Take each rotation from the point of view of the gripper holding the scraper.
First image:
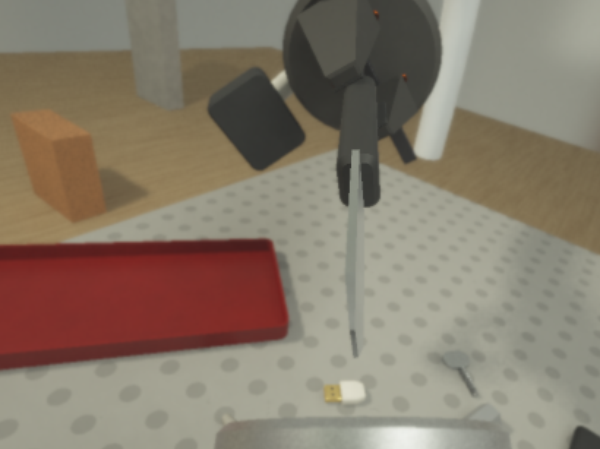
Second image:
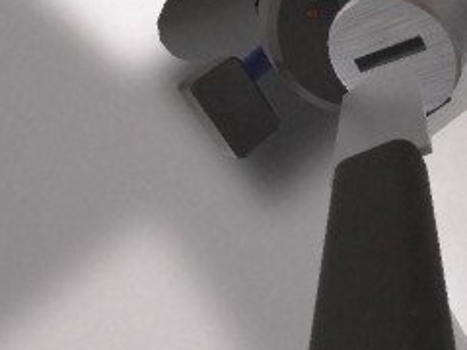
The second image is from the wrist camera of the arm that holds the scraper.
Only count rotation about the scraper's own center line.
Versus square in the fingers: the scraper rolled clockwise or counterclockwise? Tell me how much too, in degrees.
24.2° counterclockwise
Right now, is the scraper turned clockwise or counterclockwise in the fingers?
Counterclockwise
